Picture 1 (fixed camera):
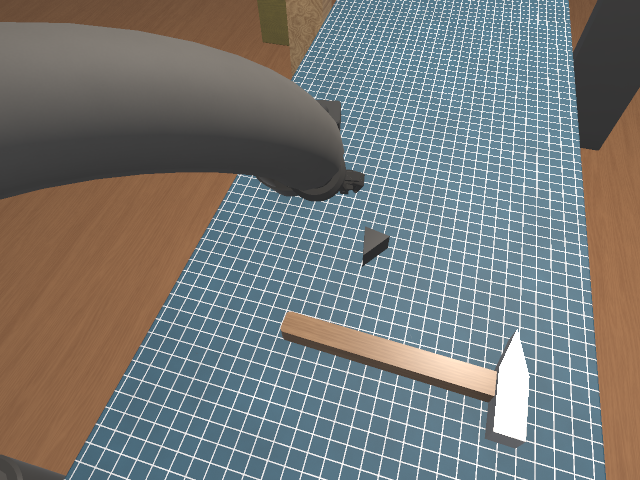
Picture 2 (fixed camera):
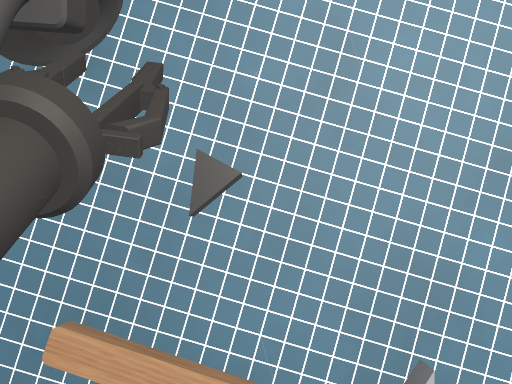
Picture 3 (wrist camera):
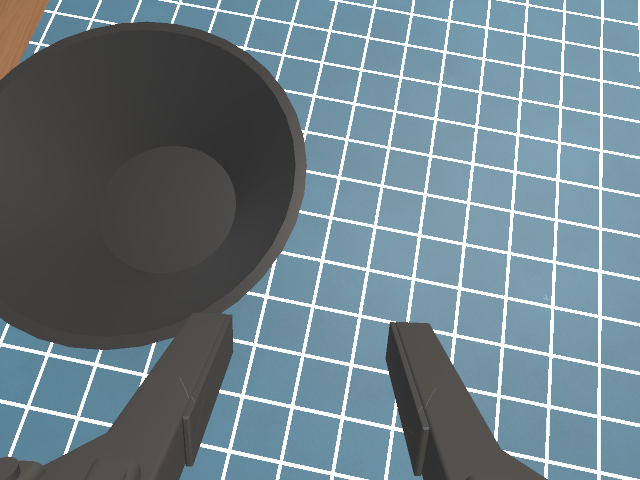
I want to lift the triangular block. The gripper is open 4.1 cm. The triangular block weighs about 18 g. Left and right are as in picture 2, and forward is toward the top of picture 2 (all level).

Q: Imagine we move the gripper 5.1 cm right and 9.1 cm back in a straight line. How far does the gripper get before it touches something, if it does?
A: All the way
